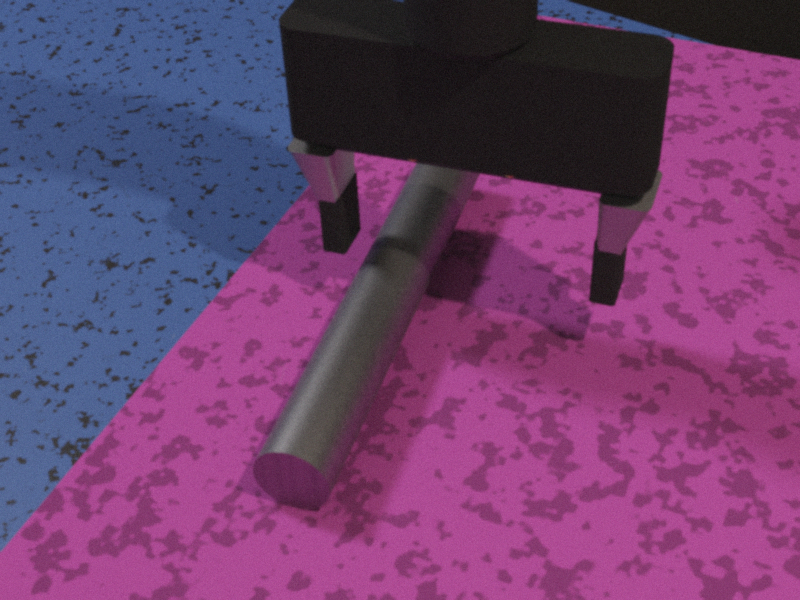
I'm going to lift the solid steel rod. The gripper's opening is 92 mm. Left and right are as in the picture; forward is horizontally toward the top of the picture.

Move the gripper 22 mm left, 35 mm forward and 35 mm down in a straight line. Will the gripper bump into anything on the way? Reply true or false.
true
